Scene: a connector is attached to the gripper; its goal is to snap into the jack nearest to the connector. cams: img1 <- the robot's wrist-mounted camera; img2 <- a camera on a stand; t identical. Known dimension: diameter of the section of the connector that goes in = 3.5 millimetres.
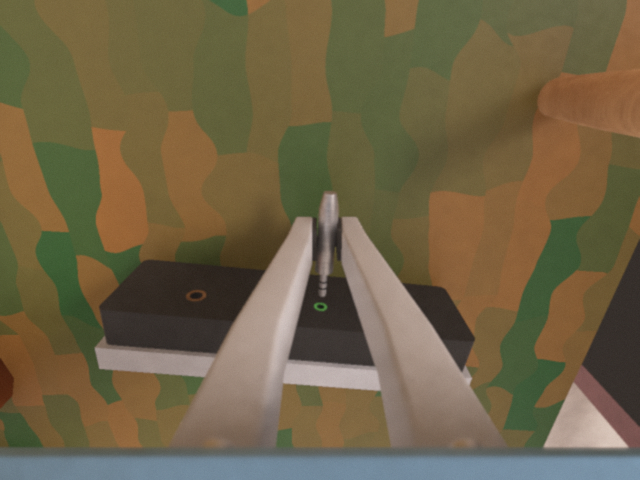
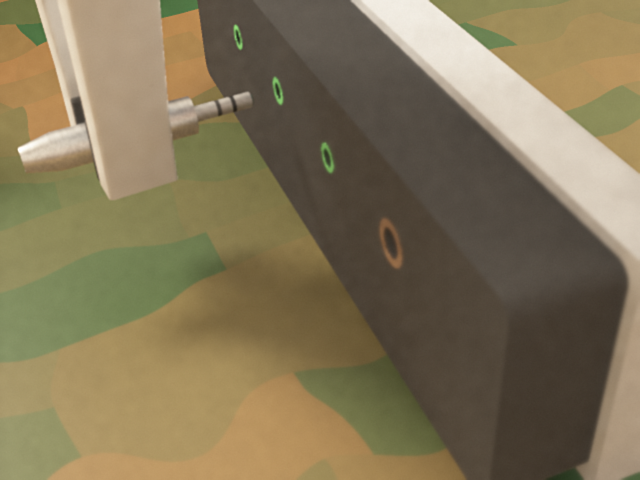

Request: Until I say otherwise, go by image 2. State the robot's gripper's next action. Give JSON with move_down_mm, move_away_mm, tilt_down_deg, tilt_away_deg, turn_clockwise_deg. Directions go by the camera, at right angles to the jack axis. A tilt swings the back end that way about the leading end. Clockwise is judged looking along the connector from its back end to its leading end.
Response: {"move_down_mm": -0.5, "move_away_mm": -0.2, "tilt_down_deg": -2, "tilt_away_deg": 2, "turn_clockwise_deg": 0}
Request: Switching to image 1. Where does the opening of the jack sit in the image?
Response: (320, 306)
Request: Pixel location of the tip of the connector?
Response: (321, 295)
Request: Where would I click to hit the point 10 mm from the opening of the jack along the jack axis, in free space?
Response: (322, 289)
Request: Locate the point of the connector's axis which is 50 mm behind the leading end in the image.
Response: (330, 195)
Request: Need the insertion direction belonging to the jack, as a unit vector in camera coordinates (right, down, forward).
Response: [-0.11, 0.90, 0.42]
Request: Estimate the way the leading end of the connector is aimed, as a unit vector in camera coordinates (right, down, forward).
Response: [-0.07, 0.91, 0.41]
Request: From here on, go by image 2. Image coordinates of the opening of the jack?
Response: (277, 90)
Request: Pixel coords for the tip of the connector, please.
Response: (252, 99)
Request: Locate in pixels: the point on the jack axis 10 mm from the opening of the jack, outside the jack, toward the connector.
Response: (235, 100)
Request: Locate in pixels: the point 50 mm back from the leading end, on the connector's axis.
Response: (28, 159)
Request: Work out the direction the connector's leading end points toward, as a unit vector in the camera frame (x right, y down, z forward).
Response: [0.91, -0.29, 0.29]
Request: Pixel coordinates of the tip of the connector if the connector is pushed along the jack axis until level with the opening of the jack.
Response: (278, 93)
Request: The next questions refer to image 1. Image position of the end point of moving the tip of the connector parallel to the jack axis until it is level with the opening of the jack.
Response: (320, 306)
